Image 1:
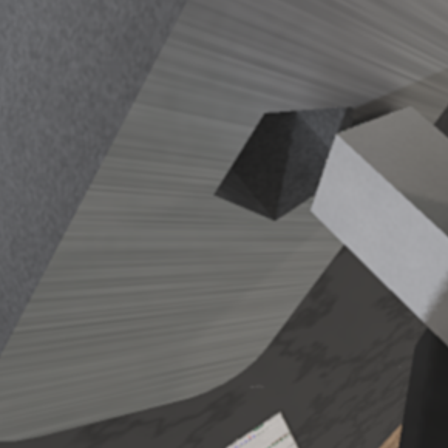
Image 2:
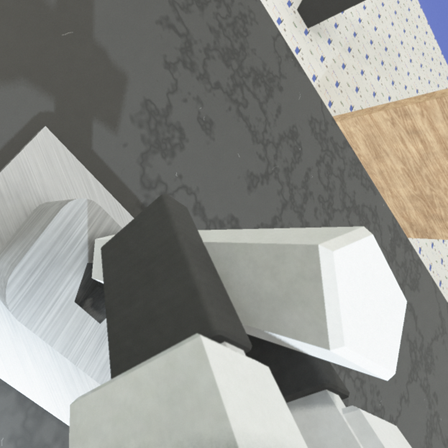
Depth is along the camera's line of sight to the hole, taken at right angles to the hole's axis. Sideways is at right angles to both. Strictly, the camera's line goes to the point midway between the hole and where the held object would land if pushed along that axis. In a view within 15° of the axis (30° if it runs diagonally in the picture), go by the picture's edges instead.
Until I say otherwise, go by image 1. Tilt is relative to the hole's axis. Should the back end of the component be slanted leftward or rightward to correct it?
It should be slanted leftward.
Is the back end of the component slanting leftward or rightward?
It slants rightward.
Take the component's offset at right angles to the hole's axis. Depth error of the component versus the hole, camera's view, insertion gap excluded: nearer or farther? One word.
farther
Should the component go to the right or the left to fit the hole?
It should go to the left.
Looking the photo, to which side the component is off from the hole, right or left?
Right
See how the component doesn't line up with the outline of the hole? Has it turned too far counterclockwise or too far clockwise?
counterclockwise
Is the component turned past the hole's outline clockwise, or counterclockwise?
counterclockwise
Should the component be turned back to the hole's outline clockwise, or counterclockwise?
clockwise
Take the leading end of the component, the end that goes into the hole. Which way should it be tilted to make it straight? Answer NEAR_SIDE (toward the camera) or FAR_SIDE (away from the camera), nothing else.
NEAR_SIDE
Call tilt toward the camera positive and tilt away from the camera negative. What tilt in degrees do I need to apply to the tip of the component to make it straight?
+2°
